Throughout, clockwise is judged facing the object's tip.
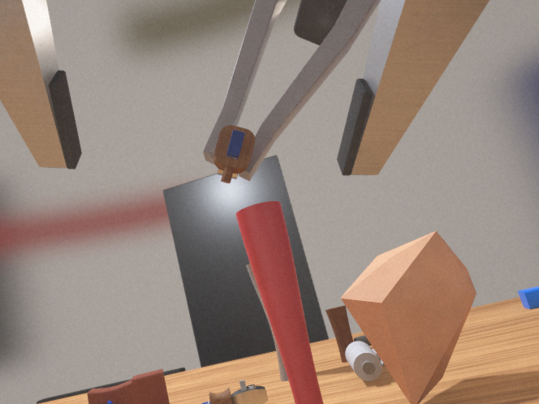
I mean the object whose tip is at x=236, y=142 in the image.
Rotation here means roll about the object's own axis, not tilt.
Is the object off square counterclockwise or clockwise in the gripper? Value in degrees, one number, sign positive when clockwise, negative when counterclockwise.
-13
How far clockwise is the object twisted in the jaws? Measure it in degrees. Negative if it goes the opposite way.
-13
